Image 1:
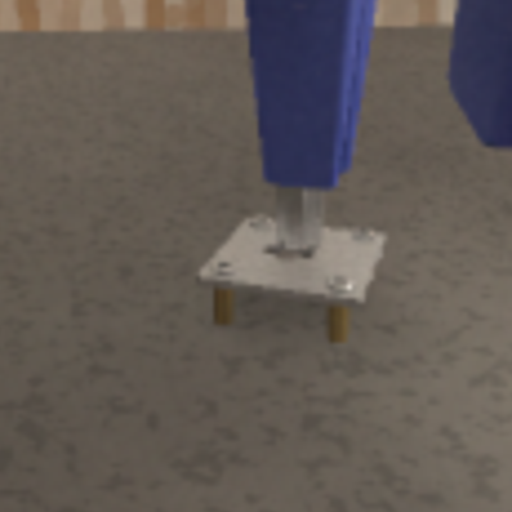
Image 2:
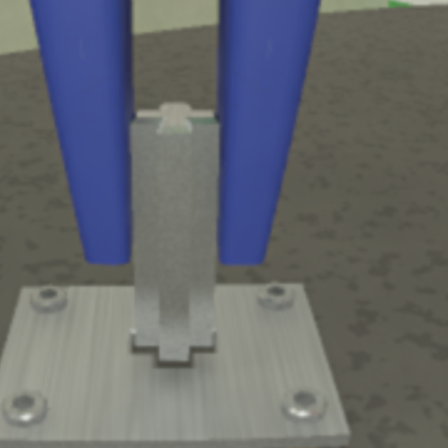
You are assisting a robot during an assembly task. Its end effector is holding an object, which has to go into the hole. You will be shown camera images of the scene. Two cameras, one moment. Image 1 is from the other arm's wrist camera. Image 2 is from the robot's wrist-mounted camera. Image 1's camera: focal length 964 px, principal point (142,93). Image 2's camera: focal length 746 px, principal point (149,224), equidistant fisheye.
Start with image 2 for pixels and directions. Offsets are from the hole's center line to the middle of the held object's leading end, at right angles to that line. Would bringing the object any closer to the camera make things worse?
Yes
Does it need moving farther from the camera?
Yes.
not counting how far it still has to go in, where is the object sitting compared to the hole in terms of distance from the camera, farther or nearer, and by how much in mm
nearer, 3.0 mm
